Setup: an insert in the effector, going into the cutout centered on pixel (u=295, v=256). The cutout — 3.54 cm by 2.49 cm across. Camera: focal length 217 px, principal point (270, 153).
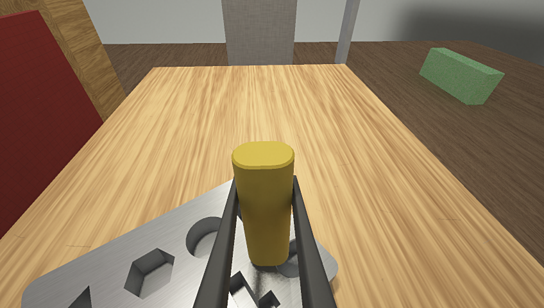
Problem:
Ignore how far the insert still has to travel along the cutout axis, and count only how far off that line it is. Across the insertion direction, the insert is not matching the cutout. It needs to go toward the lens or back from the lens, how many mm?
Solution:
Back from the lens, 3 mm.
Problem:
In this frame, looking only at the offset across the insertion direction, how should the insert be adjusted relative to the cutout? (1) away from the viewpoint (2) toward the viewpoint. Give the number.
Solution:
1
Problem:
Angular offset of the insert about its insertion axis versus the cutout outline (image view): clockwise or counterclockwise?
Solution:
clockwise
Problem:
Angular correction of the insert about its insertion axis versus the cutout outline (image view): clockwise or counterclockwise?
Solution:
counterclockwise
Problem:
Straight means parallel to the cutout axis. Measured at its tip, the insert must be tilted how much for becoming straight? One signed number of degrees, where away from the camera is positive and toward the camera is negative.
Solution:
+2°
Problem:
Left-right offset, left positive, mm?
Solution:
22 mm
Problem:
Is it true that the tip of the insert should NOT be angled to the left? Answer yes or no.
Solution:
no
